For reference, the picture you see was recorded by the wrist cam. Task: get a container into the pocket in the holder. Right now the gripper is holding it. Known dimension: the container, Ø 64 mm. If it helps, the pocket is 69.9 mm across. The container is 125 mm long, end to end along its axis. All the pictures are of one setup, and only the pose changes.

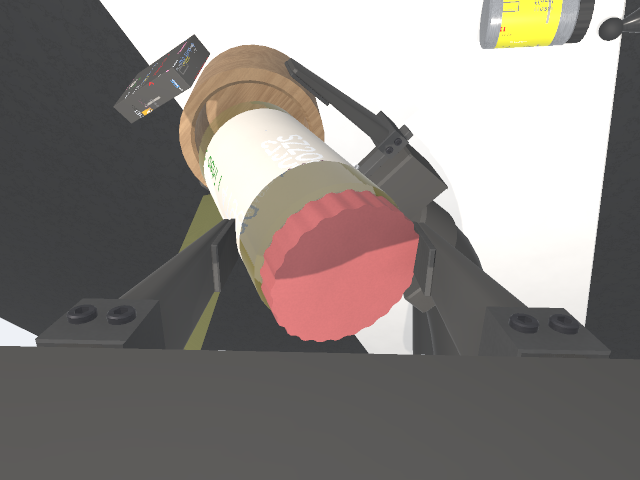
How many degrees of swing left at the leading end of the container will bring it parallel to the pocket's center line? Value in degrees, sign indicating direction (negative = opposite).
-18
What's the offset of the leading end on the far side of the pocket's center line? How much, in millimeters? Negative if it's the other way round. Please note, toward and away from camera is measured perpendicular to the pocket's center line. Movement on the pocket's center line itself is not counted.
+3
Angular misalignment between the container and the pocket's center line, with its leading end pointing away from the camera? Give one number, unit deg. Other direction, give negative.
+5
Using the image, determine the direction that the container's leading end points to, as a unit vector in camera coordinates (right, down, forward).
[-0.40, -0.52, 0.75]

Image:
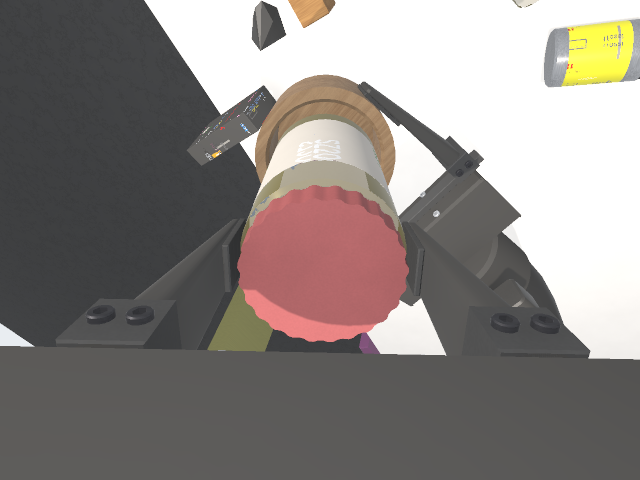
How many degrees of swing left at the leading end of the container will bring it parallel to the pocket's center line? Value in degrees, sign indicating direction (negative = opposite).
0
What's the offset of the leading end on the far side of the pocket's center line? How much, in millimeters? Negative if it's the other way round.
+3
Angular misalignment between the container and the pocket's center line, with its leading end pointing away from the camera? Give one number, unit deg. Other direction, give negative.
0
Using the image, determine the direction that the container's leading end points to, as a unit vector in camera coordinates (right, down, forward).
[0.02, -0.48, 0.88]

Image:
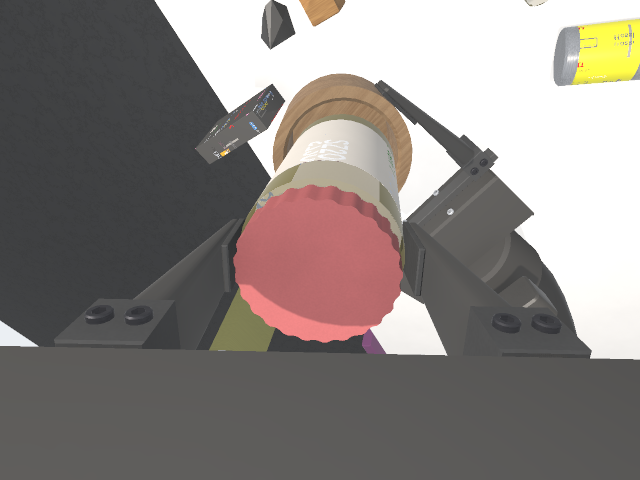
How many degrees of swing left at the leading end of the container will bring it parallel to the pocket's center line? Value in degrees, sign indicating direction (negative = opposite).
+6
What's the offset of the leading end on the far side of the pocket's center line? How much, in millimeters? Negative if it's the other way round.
+3
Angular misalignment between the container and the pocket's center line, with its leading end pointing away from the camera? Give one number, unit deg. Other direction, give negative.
+1
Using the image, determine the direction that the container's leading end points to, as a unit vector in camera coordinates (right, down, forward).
[0.12, -0.47, 0.87]

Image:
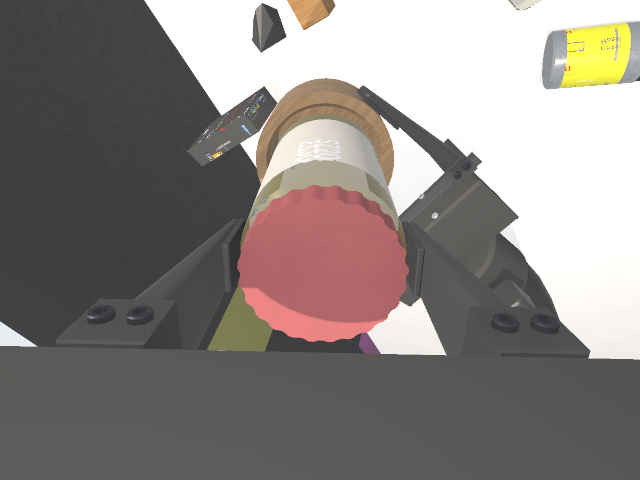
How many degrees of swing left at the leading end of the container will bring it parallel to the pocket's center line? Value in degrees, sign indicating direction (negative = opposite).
0
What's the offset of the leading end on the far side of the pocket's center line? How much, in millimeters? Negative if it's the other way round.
0
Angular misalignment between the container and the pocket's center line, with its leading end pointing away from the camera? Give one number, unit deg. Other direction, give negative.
0
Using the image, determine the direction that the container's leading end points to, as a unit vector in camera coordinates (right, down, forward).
[0.02, -0.48, 0.88]
